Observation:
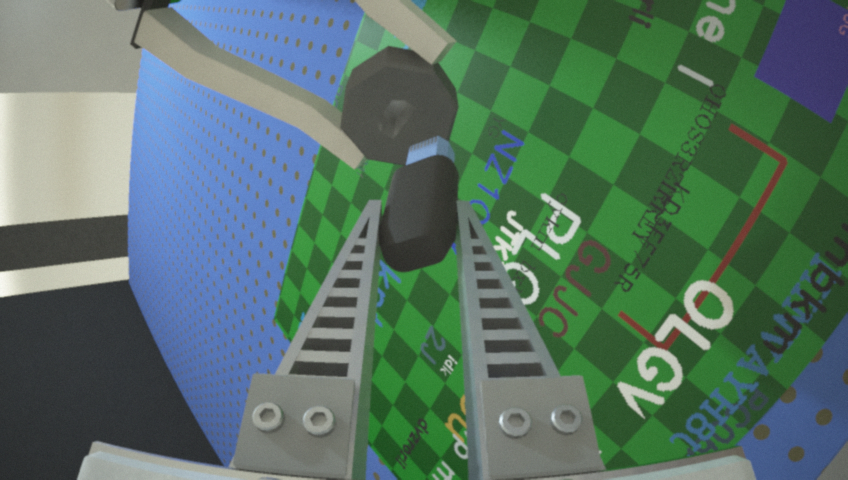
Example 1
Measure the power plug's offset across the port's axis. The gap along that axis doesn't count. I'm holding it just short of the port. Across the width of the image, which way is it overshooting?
To the right.
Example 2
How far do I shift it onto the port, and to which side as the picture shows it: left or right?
11 mm to the left
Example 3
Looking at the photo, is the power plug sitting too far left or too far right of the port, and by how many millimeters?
Too far right, 11 mm
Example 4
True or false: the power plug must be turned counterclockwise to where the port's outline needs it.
True
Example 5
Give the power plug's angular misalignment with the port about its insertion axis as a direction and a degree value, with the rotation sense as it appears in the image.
clockwise 30 deg
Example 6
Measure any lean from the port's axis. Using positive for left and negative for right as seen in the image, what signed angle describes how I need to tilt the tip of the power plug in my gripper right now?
5°
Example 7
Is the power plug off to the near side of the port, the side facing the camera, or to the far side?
far
